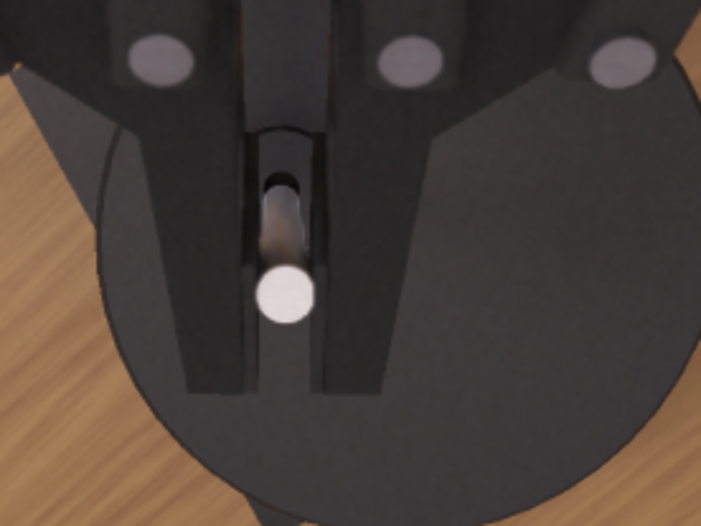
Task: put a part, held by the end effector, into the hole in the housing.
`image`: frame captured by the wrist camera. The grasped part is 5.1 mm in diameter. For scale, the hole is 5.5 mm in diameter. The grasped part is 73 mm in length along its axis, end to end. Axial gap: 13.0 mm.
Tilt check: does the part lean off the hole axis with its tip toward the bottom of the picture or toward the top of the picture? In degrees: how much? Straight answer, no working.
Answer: down, 5 degrees

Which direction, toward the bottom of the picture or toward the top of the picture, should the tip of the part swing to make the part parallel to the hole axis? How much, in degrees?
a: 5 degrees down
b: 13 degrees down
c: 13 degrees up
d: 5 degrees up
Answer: d

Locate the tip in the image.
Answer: [281, 203]

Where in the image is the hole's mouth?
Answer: [281, 189]

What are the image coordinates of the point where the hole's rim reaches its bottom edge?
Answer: [281, 207]

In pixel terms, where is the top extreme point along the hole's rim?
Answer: [281, 171]

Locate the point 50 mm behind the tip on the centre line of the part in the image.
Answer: [283, 256]

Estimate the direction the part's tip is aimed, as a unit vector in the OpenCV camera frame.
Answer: [-0.01, -0.25, 0.97]

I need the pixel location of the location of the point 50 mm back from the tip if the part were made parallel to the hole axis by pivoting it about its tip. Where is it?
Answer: [279, 297]

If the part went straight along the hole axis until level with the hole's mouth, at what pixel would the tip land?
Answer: [281, 185]

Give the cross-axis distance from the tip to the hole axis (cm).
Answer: 0.1 cm
